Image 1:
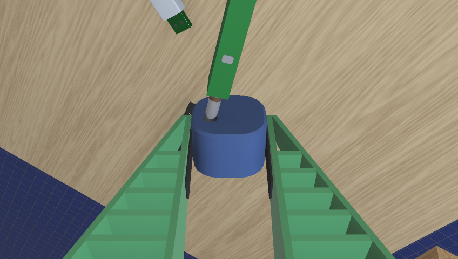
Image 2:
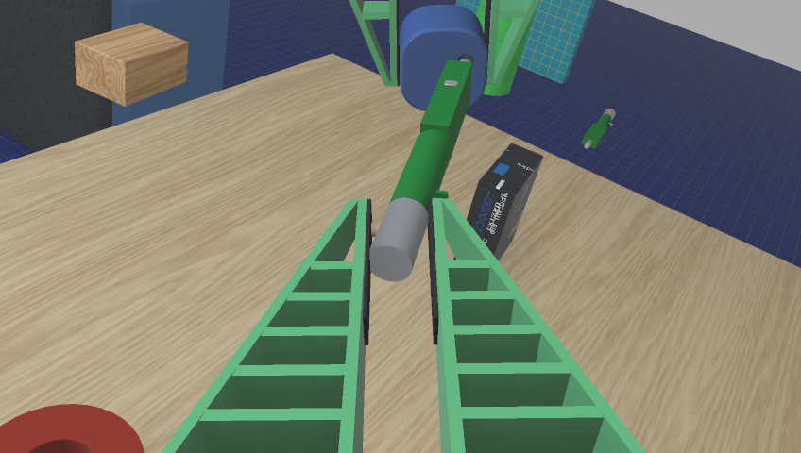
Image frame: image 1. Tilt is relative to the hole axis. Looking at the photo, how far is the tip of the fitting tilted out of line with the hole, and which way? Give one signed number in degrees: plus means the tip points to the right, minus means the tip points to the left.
-13.9°

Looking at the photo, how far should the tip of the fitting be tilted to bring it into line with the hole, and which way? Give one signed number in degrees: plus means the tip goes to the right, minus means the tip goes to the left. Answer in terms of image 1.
13.9°
